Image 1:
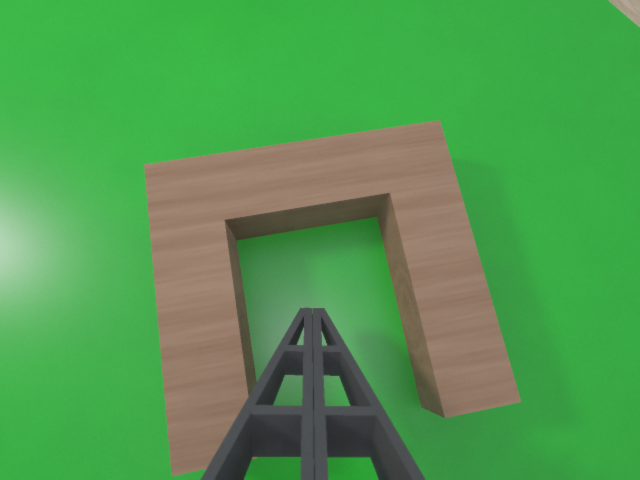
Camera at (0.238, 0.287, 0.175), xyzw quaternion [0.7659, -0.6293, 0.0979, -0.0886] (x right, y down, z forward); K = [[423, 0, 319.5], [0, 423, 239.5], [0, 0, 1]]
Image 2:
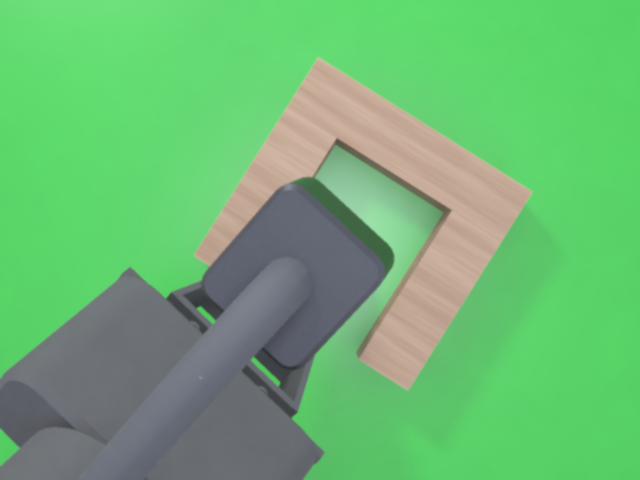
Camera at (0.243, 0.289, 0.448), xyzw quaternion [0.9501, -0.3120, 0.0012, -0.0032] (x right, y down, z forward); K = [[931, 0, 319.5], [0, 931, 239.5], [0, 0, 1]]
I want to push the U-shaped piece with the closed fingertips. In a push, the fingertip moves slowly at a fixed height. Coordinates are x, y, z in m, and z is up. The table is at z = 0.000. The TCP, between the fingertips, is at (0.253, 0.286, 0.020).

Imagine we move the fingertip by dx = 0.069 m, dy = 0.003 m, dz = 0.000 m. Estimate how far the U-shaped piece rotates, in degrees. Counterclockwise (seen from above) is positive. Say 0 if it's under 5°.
0

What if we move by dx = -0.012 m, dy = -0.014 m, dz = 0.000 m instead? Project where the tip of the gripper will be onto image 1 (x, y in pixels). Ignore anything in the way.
(343, 355)

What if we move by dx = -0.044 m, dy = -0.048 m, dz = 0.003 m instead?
(431, 476)

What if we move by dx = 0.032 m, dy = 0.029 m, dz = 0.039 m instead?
(238, 171)
